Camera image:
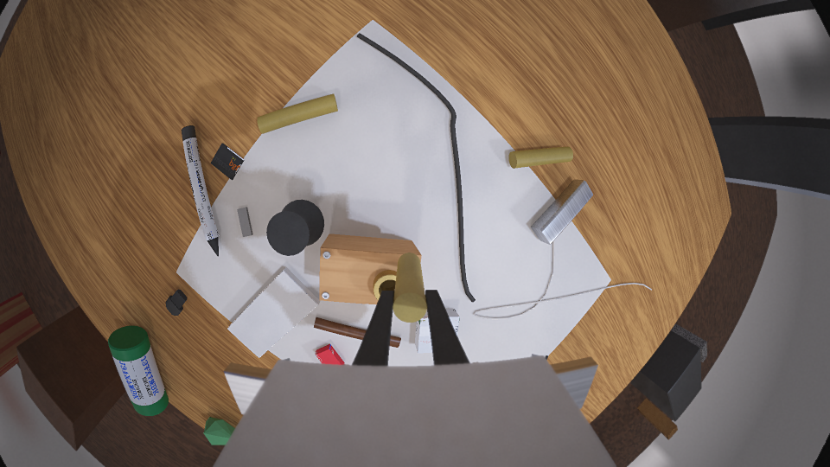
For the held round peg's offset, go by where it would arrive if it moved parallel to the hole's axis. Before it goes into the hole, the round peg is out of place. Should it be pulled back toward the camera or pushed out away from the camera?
Pushed out

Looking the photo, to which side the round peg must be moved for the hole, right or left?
Left

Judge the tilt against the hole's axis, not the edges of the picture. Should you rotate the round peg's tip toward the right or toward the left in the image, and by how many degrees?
Toward the left, 7.4°

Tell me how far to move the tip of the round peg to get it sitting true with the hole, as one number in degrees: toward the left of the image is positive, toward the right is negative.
7.4°
